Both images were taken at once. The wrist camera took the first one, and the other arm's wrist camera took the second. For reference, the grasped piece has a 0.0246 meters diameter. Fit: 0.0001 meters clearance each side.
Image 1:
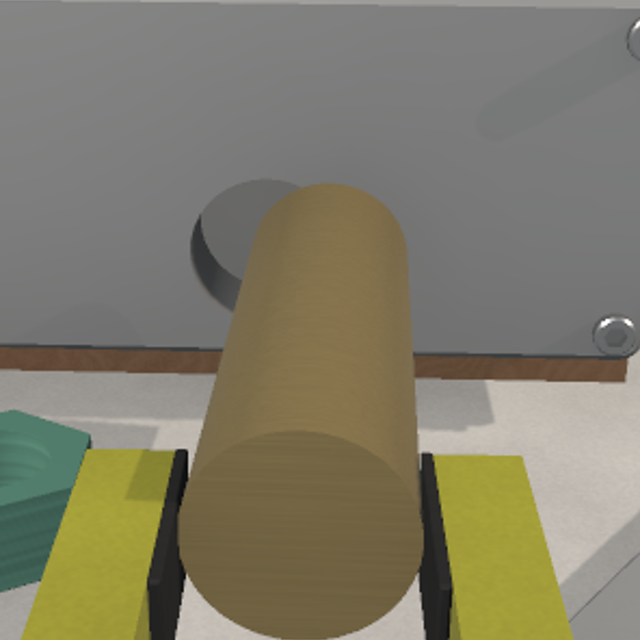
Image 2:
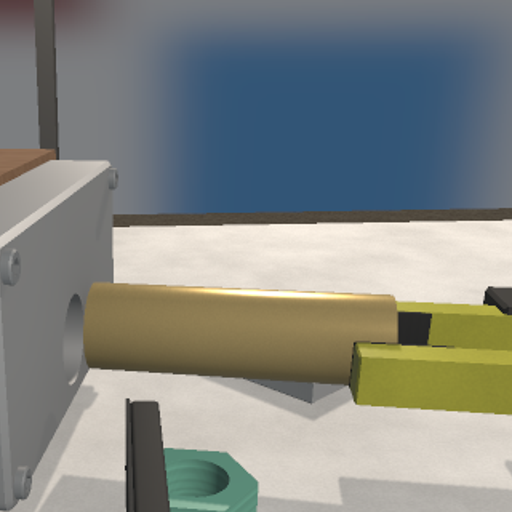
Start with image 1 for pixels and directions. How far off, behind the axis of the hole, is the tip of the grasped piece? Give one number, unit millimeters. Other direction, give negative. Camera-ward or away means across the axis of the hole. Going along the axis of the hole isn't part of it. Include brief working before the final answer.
Image 1: tip at (329, 259), hole at (267, 254)
Image 2: tip at (93, 325), hole at (74, 339)
Let g be the gap along the axis, d the offset away from image 1's camera, and s the offset to the right in image 1
s ≈ 9.8 mm
In image 1 it looks -0.8 mm out along the axis: 0.36 g + 0.93 d - 0.06 s = -0.8
In image 2 it looks 5.4 mm out along the axis: 0.98 g + 0.06 d + 0.21 s = 5.4
Solving: g = 3.5 mm, d = -1.6 mm
Final answer: -1.6
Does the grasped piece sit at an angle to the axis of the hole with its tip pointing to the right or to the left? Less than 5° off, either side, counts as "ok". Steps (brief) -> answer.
Tip at (329, 259)
50 mm back along its center line: (314, 403)
If it were straight, that would be at (324, 406)
The difference has a component of 11.1 px to the left
At about 8.26 px/mm, that's 11.1 / 8.26 = 1.3 mm
Its rear end leans asin(1.3 / 50) = 1° that way, so its tip points to the right
Final answer: ok
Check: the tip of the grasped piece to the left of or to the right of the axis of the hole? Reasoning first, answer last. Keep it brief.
Tip at (329, 259), hole at (267, 254)
Gap along the axis ≈ 3.5 mm
Pushed straight in, it lands at (329, 251)
Its miss has a component of 61.6 px to the right
Scale that way ≈ 6.26 px/mm
Offset = 61.6 / 6.26 = 9.8 mm
Final answer: right
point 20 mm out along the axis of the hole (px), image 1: (259, 302)
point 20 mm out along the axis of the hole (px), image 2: (146, 343)
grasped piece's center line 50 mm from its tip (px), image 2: (273, 335)
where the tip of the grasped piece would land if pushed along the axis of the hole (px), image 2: (81, 324)
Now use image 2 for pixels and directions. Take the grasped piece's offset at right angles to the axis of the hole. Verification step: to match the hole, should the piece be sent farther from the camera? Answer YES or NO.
NO
